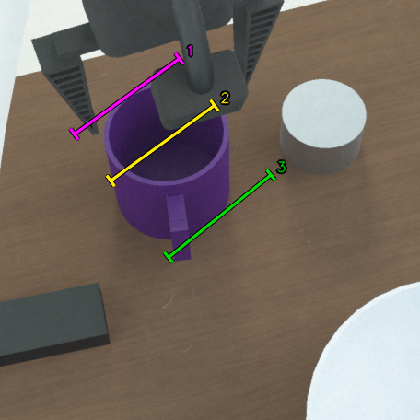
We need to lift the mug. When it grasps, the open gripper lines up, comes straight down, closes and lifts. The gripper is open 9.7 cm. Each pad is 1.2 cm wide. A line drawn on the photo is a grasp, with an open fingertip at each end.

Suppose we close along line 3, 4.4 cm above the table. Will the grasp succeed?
Yes
